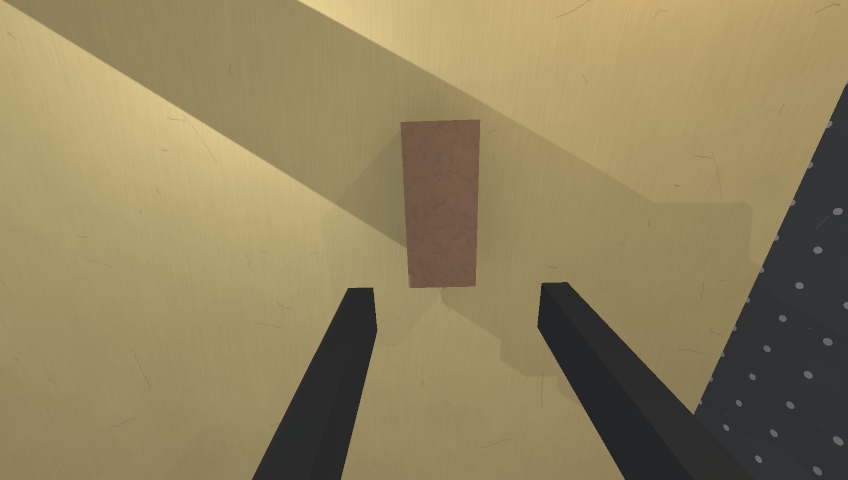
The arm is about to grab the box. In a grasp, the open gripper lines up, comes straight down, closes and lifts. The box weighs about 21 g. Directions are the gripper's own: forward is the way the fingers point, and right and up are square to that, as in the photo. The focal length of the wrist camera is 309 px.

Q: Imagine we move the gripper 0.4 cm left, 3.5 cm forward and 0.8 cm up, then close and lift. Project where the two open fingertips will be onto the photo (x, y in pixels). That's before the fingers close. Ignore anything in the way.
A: [377, 256] and [507, 252]

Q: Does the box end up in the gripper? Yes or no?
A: No
